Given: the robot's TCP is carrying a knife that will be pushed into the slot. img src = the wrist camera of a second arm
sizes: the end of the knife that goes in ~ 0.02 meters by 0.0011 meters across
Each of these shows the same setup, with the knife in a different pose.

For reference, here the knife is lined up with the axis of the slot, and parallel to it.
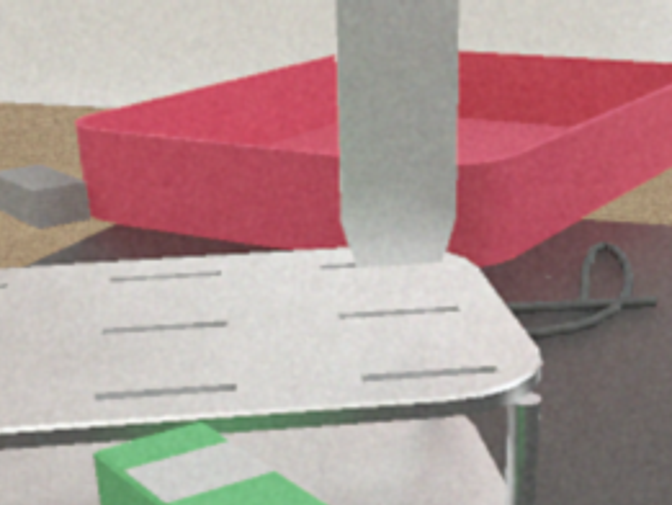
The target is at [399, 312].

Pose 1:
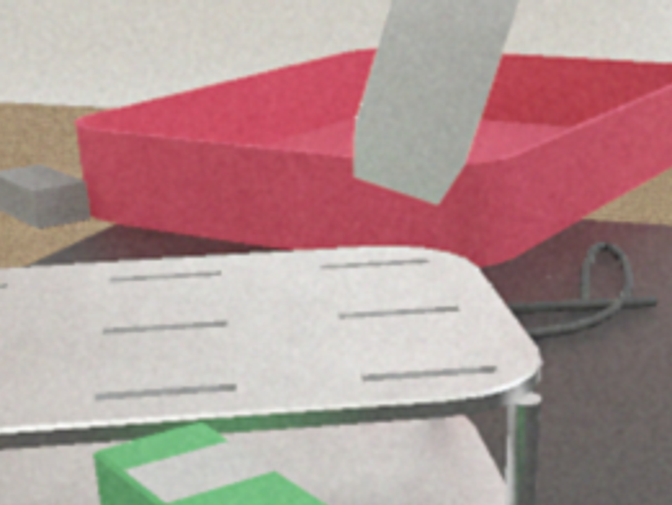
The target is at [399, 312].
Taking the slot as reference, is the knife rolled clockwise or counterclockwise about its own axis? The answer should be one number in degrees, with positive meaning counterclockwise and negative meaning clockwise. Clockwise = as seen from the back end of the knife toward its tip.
-7.3
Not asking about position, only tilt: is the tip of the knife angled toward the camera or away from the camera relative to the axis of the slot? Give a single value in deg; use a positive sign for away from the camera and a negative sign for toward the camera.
-8.6
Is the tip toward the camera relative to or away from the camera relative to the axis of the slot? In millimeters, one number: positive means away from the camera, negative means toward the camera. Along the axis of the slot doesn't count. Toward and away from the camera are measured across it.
2
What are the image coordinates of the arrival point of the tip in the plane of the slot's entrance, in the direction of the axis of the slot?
[396, 308]

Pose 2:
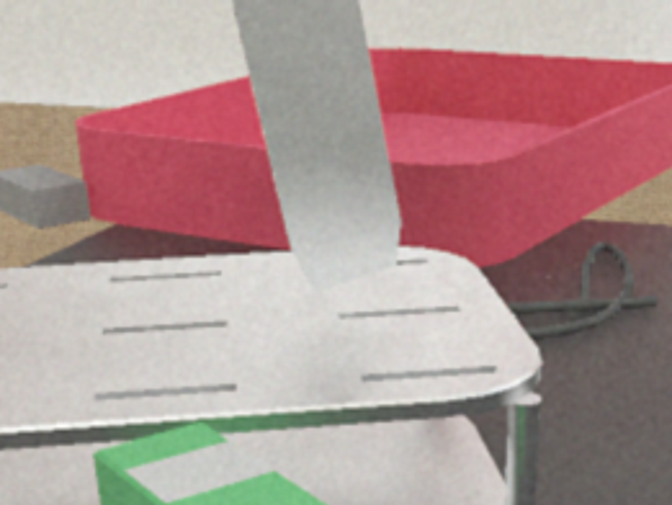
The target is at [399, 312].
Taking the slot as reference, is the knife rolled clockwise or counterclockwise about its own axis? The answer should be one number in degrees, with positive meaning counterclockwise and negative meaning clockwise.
7.8
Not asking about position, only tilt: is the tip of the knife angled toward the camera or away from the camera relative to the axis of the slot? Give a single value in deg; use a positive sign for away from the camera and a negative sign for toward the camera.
5.9
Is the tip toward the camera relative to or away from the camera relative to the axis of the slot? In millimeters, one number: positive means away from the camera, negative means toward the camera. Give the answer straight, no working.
2
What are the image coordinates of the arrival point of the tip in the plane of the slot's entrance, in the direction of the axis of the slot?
[356, 309]

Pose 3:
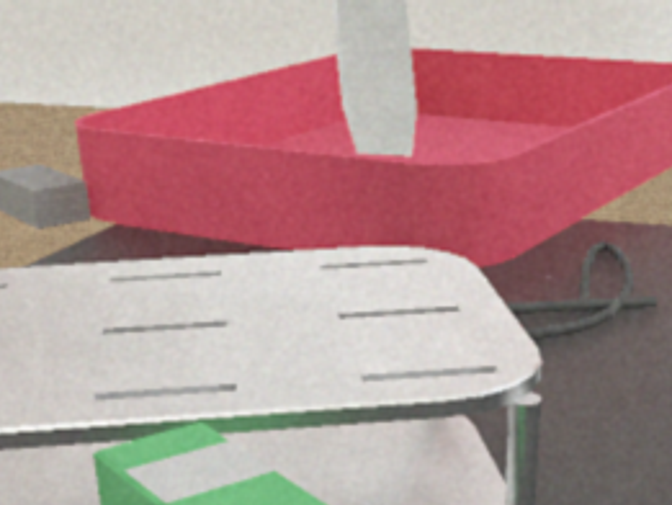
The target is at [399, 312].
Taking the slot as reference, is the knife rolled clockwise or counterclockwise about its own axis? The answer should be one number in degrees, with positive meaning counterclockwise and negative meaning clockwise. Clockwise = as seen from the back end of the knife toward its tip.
44.1
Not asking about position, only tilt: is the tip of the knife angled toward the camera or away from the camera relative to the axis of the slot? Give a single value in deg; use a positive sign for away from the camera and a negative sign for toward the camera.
-18.6
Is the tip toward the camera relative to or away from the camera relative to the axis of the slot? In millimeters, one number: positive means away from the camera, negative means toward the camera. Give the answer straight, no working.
16
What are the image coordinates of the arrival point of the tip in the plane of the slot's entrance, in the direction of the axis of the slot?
[386, 285]

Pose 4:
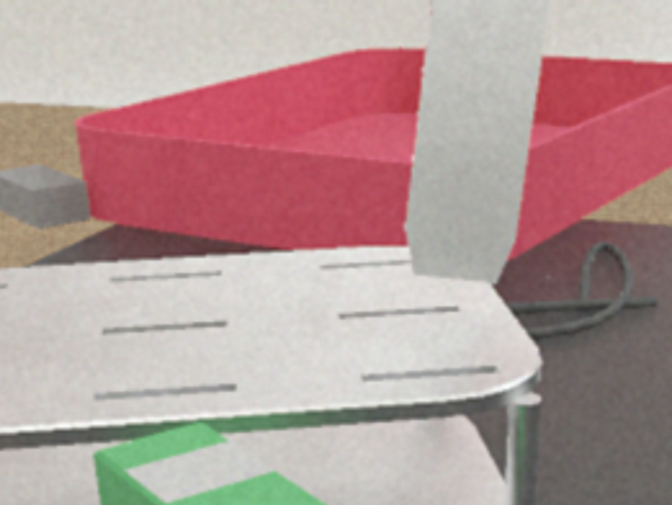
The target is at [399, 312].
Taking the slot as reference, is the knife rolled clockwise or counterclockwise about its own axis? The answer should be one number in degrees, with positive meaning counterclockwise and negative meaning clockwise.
-4.6
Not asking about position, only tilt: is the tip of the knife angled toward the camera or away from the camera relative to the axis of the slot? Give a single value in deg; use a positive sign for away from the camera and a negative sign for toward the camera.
-11.9
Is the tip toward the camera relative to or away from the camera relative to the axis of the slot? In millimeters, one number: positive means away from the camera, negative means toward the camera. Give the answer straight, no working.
7
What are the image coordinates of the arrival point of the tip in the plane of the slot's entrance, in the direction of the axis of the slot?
[454, 300]

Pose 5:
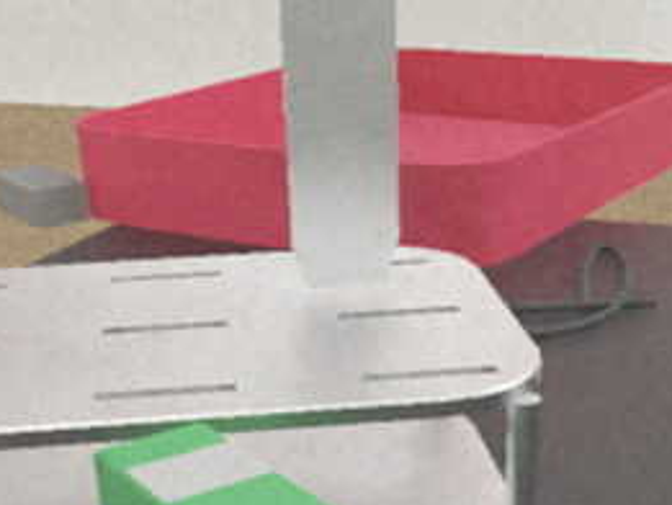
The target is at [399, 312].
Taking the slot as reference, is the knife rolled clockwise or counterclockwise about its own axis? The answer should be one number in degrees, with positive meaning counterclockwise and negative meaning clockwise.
5.2
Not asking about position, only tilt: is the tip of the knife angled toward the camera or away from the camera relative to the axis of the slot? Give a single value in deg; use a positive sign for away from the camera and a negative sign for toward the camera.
1.5
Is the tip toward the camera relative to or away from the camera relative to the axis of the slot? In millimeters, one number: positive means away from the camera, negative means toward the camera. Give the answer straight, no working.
13
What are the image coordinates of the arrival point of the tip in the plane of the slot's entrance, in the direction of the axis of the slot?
[347, 291]

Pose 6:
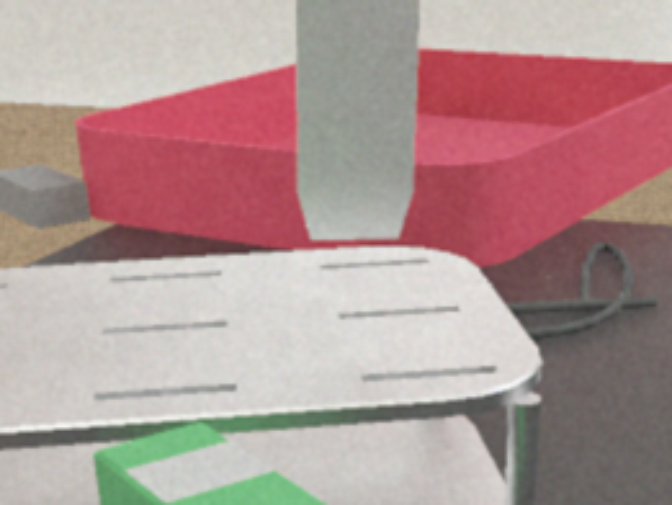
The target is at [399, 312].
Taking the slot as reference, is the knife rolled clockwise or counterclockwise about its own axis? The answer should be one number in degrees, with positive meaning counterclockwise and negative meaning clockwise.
-0.1
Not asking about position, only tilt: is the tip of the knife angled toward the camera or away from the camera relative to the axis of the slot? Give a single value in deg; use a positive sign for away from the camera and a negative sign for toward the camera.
0.2
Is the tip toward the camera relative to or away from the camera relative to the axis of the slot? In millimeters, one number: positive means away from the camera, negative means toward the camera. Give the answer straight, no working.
1
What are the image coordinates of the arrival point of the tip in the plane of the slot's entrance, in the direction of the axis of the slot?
[356, 312]

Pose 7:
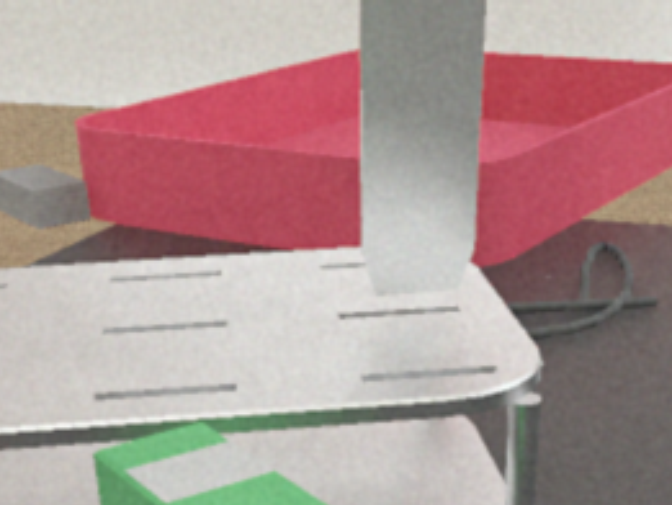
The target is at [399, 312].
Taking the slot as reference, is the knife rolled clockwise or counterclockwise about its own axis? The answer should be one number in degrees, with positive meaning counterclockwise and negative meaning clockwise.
1.1
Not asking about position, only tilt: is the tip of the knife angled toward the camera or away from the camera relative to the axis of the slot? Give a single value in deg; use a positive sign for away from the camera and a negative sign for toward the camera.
9.9
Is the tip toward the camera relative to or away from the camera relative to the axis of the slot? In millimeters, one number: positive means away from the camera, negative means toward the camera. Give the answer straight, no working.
2
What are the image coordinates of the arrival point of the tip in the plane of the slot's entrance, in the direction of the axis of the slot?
[417, 308]
